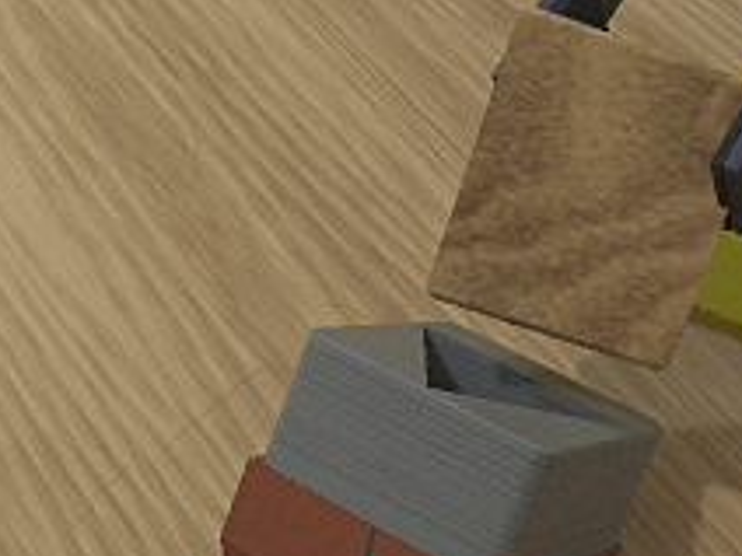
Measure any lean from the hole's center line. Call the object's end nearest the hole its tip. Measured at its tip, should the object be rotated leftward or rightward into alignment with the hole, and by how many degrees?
Leftward, 2°

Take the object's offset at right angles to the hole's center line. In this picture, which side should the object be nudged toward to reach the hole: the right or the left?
It should be nudged toward the left.

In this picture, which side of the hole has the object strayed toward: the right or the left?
It has strayed toward the right.

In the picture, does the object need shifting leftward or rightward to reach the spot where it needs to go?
It needs shifting leftward.

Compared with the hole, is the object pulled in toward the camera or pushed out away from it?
Pushed out

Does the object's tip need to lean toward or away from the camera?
It needs to lean away from the camera.

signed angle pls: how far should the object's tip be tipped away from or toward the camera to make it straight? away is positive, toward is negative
+3°

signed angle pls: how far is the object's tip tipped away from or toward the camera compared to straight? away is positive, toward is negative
-3°
